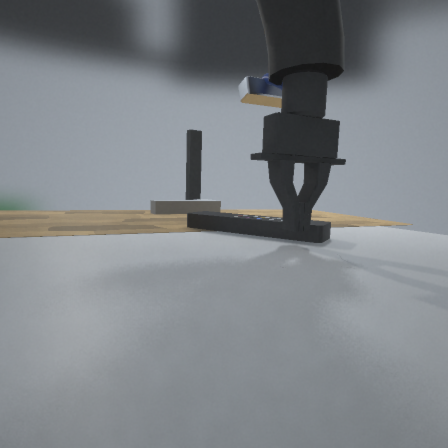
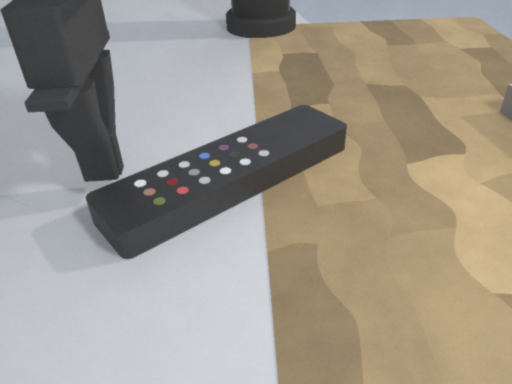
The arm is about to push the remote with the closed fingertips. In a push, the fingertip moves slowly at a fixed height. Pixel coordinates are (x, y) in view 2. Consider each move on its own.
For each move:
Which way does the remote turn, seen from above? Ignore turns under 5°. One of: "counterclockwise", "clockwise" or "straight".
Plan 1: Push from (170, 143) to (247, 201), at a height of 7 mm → counterclockwise
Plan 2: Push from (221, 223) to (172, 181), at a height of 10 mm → clockwise
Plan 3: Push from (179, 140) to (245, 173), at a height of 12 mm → straight
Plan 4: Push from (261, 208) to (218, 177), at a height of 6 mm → clockwise
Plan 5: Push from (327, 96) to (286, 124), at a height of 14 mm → straight
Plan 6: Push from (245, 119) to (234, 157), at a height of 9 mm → clockwise
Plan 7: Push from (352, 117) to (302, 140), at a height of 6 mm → straight
